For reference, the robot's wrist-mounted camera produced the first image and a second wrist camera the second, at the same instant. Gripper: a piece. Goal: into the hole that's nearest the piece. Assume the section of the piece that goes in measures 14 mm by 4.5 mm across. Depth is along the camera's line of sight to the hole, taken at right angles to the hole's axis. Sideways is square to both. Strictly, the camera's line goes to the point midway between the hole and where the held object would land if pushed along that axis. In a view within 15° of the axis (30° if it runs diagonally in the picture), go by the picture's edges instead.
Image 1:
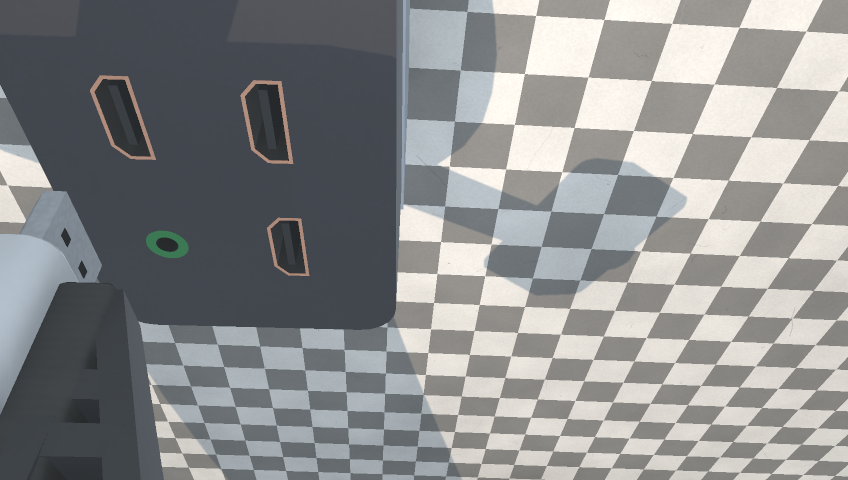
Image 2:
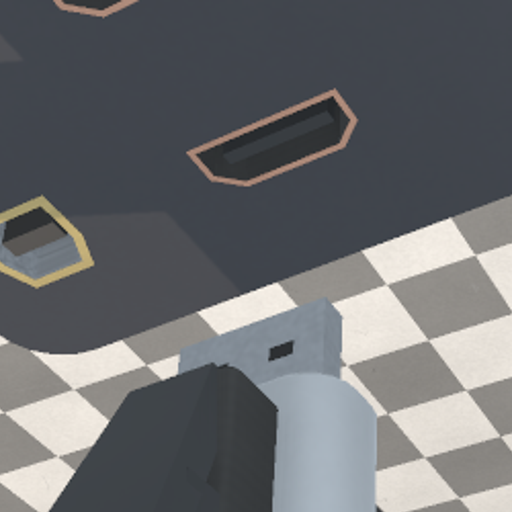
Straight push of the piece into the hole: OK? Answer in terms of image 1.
Yes. It's lined up and straight, so push it straight in.
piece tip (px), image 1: [68, 228]
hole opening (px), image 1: [121, 119]
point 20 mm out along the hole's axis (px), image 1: [76, 215]
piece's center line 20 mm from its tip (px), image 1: [4, 361]
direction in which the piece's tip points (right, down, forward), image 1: [0.01, -0.74, 0.67]
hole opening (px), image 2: [277, 144]
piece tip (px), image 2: [266, 336]
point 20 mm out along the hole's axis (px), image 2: [265, 312]
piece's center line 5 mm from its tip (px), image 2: [262, 385]
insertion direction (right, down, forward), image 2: [0.00, -0.83, 0.55]
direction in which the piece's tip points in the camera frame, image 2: [0.00, -0.83, 0.55]
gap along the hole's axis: 22 mm
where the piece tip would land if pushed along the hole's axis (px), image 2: [279, 146]
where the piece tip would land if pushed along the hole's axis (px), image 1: [120, 119]
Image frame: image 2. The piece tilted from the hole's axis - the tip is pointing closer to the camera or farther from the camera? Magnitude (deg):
closer, 0.1 degrees
